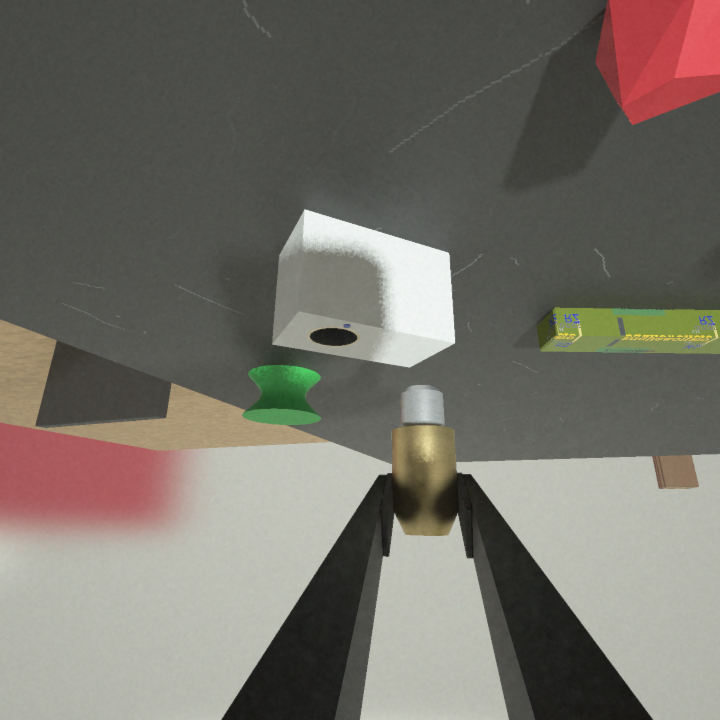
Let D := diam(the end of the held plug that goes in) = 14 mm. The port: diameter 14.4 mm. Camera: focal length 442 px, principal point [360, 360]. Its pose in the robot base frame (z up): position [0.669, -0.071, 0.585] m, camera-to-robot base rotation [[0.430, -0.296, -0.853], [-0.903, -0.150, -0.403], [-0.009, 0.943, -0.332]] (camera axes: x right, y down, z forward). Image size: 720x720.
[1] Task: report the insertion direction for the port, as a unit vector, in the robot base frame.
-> [0.00, 0.00, -1.00]
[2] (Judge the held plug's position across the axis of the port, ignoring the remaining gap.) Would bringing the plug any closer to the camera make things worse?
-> No
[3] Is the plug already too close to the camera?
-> No
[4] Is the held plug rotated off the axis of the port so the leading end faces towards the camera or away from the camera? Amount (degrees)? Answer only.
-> 0.0 deg
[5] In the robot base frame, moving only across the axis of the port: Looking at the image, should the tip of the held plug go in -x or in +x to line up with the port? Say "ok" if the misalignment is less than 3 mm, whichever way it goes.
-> +x
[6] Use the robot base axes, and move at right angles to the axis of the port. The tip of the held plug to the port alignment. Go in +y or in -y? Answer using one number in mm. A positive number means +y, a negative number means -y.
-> 32.9
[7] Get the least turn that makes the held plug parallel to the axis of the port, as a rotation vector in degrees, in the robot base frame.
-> [0, 0, 0]
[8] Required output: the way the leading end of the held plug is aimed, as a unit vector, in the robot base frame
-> [0.00, 0.00, -1.00]
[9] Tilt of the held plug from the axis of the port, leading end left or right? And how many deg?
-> 0.0 deg
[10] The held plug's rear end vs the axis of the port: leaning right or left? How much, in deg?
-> 0.0 deg
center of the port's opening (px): [333, 337]
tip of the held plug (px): [421, 388]
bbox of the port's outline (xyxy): [309, 327, 357, 345]
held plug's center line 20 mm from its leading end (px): [423, 450]
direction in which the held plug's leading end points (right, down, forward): [0.01, -0.94, 0.33]
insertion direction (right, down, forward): [0.01, -0.94, 0.33]
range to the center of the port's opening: 13.3 cm
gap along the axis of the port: 10.9 mm
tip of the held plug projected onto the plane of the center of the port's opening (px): [419, 357]
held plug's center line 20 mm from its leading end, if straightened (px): [423, 450]
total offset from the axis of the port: 33.1 mm
